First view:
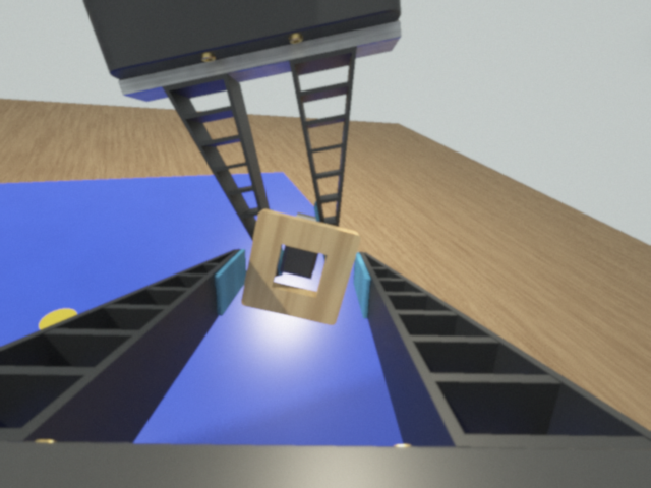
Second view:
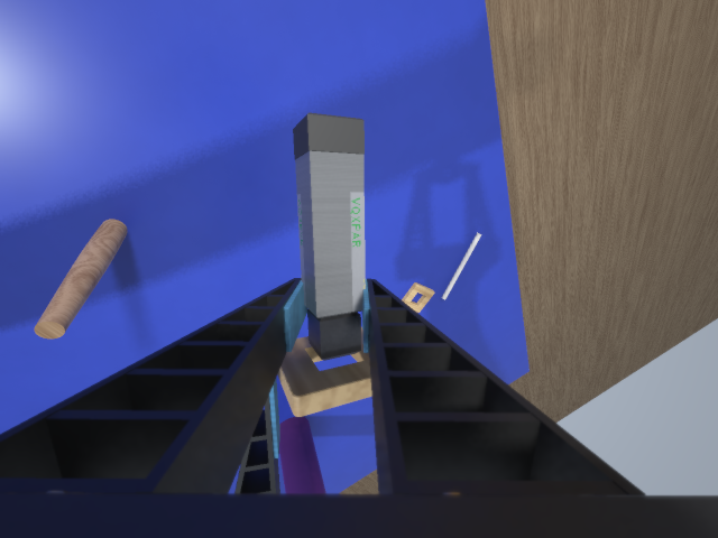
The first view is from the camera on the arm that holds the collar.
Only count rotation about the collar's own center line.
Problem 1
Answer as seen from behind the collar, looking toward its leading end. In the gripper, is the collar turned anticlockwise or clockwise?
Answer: clockwise
